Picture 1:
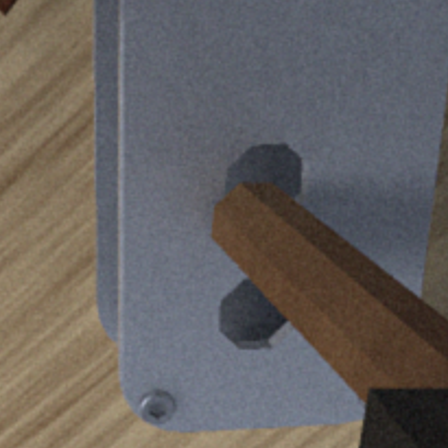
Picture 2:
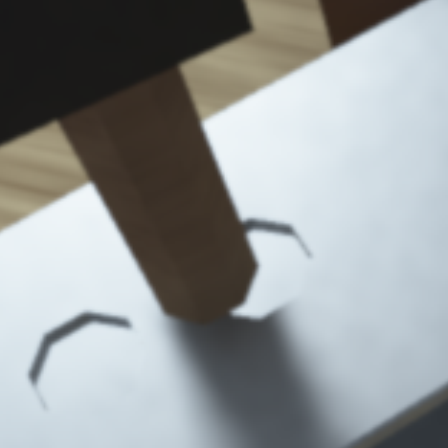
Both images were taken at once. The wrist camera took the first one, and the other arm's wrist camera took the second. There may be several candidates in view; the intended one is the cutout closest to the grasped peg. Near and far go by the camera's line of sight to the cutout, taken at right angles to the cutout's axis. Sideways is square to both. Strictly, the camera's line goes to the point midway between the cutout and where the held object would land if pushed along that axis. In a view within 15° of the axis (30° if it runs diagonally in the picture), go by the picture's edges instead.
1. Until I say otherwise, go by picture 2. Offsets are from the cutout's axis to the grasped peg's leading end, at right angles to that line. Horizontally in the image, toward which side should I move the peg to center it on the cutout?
The right.
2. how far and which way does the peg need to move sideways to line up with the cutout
5 mm right
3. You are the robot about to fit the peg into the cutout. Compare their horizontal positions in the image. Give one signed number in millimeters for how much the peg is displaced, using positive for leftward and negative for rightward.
+5 mm
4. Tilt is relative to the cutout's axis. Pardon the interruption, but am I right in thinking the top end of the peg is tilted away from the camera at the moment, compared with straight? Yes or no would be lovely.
No
